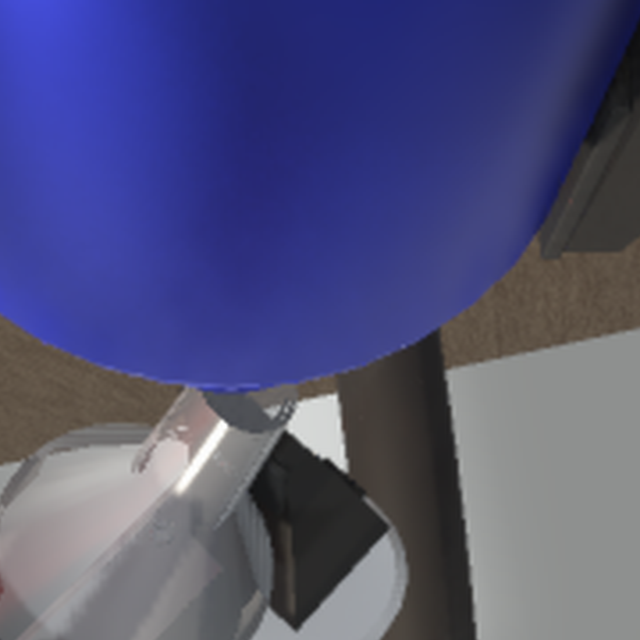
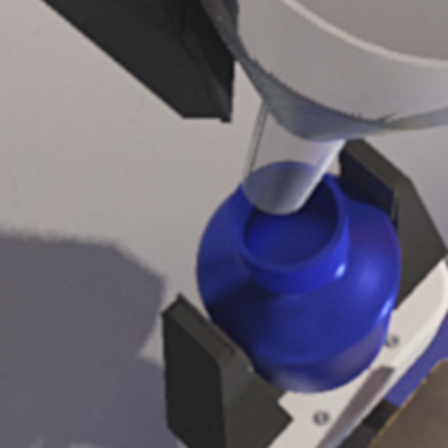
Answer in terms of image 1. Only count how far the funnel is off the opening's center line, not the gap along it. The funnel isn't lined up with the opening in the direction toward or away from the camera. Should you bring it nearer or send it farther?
Farther
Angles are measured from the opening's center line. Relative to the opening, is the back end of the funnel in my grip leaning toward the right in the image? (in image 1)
No
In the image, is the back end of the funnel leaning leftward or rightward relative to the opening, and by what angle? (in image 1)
Leftward, 18°
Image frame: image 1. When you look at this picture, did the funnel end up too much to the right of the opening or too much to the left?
right
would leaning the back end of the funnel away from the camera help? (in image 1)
yes
